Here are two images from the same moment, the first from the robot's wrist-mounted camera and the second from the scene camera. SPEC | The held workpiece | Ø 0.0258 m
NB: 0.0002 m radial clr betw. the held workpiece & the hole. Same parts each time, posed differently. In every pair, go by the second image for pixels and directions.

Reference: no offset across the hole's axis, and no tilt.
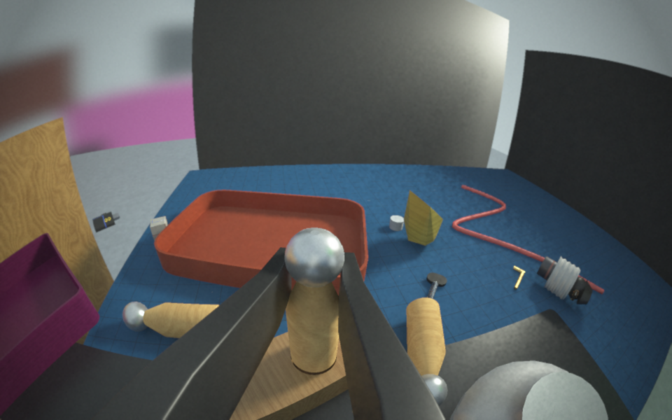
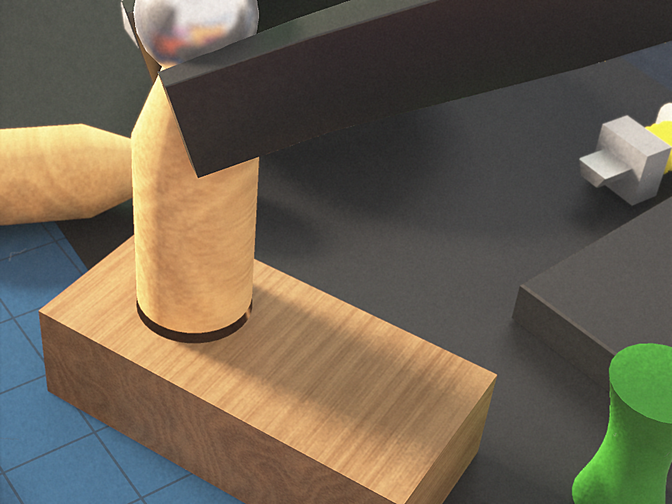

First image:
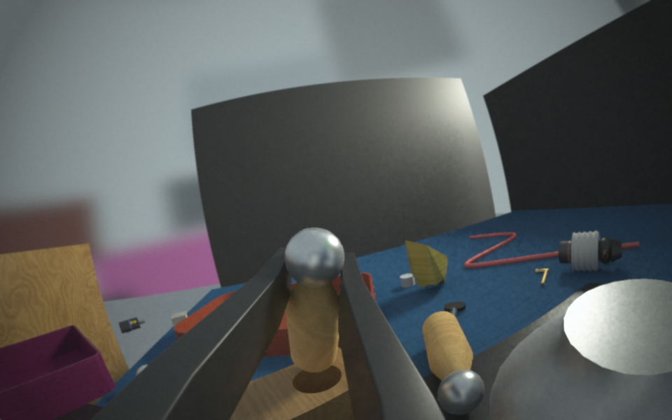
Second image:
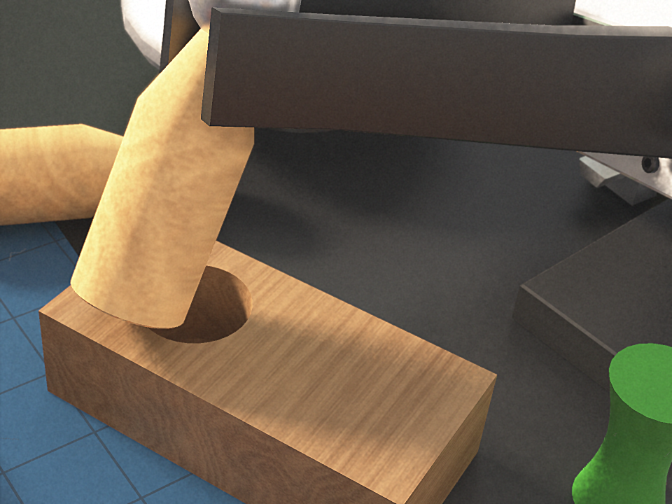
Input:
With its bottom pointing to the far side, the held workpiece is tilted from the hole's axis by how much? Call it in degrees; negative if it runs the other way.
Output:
-24
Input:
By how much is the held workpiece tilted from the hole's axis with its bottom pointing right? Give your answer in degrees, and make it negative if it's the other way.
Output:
-21

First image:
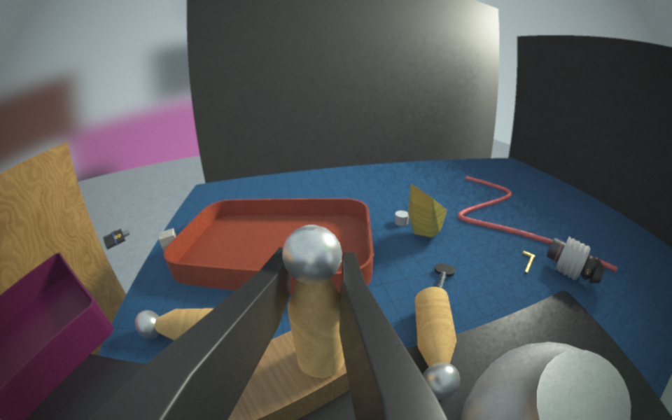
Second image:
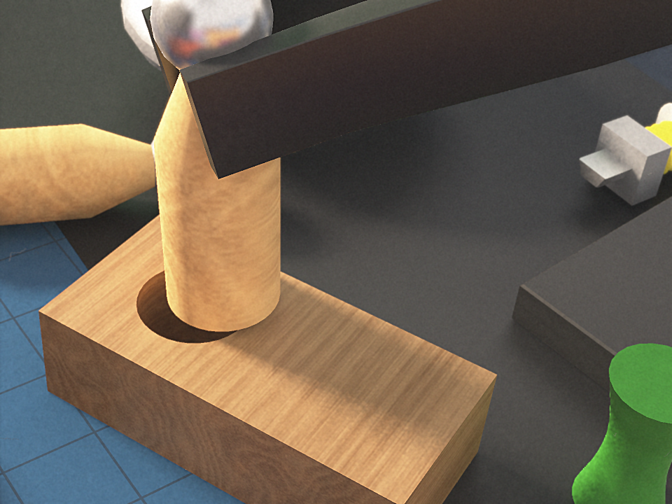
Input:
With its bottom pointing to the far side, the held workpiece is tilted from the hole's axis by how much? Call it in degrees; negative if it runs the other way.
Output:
0
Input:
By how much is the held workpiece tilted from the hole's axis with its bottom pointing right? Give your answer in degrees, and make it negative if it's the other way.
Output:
3

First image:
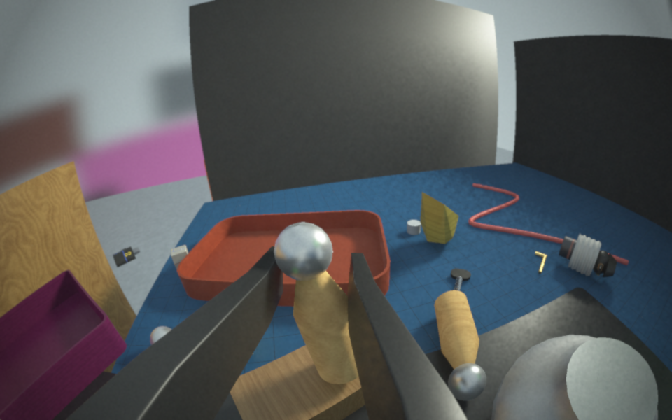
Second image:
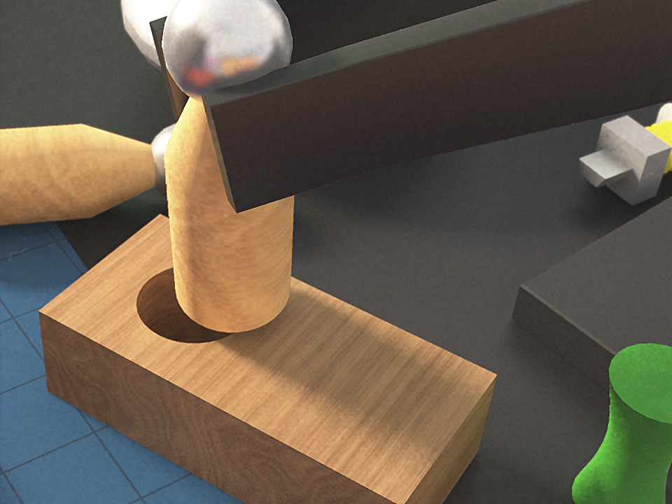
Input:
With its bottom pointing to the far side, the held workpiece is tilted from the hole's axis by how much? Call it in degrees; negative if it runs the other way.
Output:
10
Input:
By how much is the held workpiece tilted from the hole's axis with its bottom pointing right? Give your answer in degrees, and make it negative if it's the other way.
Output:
2

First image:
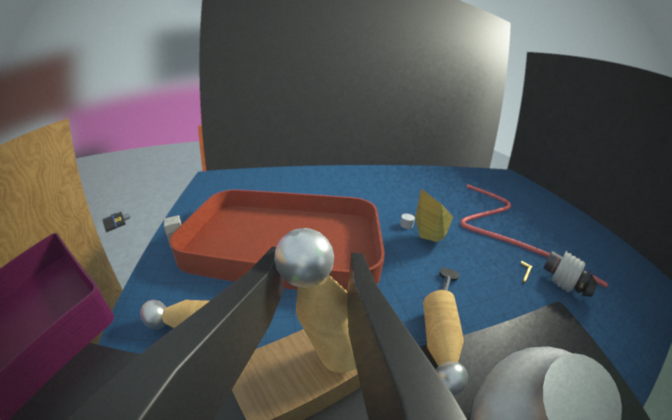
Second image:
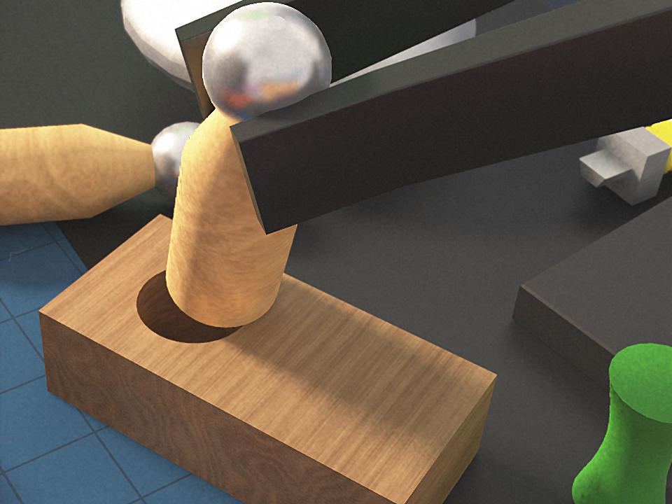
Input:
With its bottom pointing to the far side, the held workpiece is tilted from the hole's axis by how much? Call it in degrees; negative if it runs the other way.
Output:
16
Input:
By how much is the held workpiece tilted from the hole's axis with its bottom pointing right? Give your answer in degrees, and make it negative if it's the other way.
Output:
-5

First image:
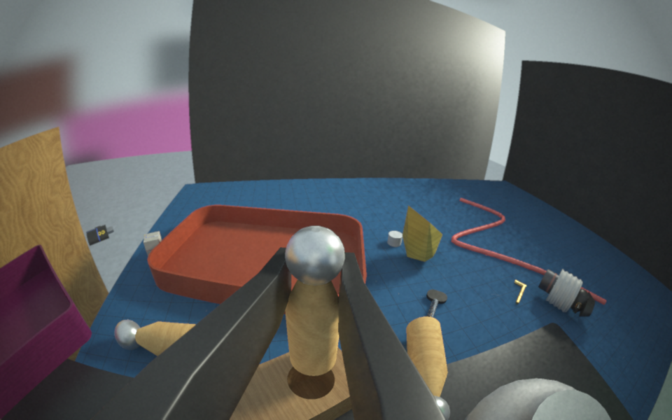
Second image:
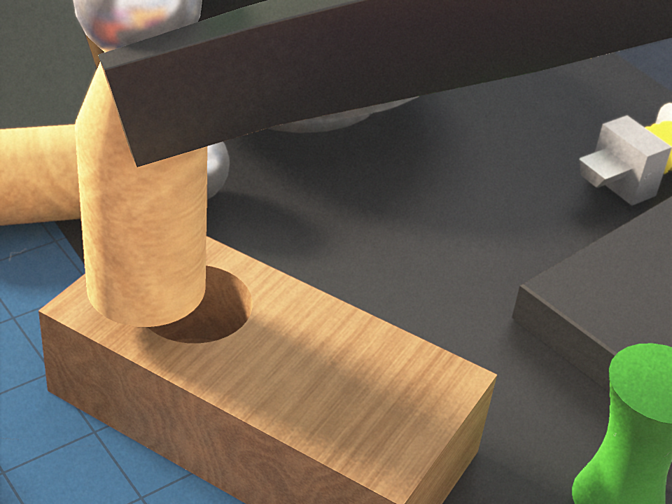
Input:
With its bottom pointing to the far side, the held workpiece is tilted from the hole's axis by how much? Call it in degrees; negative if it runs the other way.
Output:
0
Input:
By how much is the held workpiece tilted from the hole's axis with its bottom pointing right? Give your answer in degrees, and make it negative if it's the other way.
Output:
0
